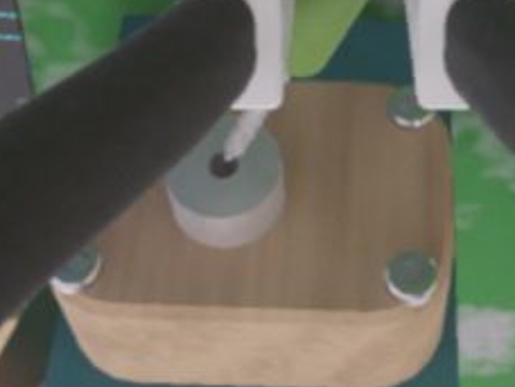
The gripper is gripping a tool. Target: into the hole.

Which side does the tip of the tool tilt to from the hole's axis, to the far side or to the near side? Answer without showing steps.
far side
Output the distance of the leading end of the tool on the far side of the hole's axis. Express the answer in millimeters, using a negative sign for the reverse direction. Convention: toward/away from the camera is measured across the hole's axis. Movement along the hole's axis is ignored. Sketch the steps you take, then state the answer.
Tip at (226,159), hole at (223,164)
Gap along the axis ≈ 4.8 mm
Pushed straight in, it lands at (229,179)
Its miss has a component of 15.6 px to the near side
Scale that way ≈ 7.1 px/mm
Offset = 15.6 / 7.1 = 2.2 mm
Final answer: -2.2
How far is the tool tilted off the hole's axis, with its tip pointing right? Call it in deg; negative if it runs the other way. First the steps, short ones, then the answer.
Tip at (226,159)
30 mm back along its center line: (307,24)
If it were straight, that would be at (201,5)
The difference has a component of 101.6 px right
At about 10.04 px/mm, that's 101.6 / 10.04 = 10.1 mm
Its tail end leans asin(10.1 / 30) = 20° that way, so its tip points left
Final answer: -20
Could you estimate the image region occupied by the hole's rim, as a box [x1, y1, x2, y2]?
[208, 151, 238, 178]
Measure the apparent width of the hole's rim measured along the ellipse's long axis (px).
31 px
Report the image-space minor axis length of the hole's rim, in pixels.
26 px
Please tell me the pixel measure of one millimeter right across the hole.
8.1
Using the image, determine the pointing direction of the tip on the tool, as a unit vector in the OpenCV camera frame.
[-0.35, 0.59, 0.73]
